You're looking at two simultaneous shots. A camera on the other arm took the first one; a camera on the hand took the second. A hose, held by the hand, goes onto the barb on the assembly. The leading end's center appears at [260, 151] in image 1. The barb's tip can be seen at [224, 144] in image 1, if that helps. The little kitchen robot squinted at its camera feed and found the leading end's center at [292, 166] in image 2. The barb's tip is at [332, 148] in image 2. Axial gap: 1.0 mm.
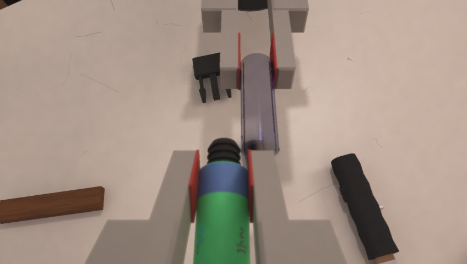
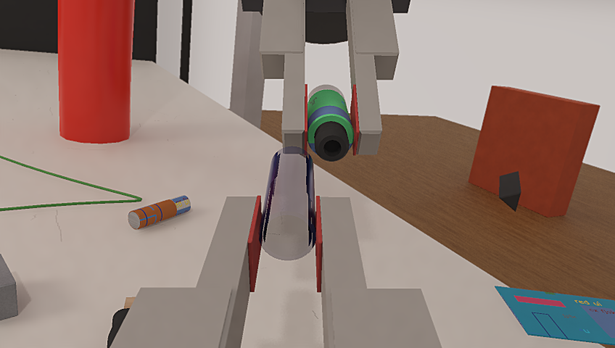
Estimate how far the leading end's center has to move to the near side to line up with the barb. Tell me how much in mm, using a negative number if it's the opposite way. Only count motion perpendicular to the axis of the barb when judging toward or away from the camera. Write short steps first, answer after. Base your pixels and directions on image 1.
Image 1: leading end at [260, 151], barb at [224, 144]
Image 2: leading end at [292, 166], barb at [332, 148]
Let g be the gap along the axis, d the offset away from image 1's camera, and s the offset to the right in image 1
s ≈ 14.8 mm
In image 1 it looks -2.4 mm out along the axis: 0.85 g - 0.53 d + 0.03 s = -2.4
In image 2 it looks 4.3 mm out along the axis: 0.36 g + 0.92 d - 0.18 s = 4.3
Solving: g = 1.1 mm, d = 7.1 mm
Final answer: 7.1
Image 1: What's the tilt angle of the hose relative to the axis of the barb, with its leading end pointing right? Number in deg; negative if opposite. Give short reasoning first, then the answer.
Leading end at [260, 151]
50 mm back along its center line: [256, 65]
If it were straight, that would be at [256, 65]
The difference has a component of 0.0 px right
At about 2.0 px/mm, that's 0.0 / 2.0 = 0.0 mm
Its rear end leans asin(0.0 / 50) = 0° that way
Final answer: 0
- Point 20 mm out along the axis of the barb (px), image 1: [224, 105]
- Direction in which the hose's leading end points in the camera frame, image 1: [0.00, 0.83, -0.55]
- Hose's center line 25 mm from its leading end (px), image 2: [290, 195]
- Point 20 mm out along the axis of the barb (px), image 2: [335, 169]
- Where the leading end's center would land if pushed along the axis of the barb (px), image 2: [292, 164]
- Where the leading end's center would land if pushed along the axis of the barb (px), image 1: [260, 153]
